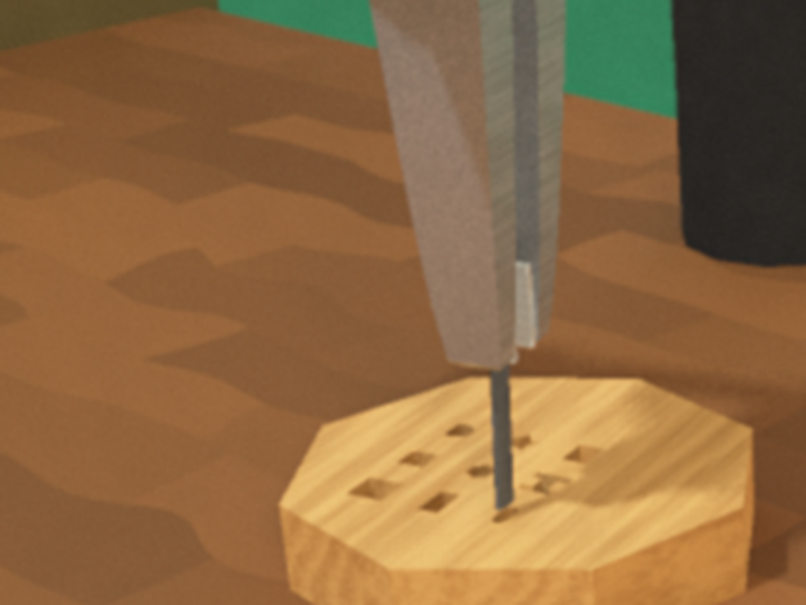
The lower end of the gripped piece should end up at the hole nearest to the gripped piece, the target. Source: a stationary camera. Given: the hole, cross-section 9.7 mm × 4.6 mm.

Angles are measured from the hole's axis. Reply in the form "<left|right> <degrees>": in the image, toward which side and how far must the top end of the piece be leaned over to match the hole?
left 2
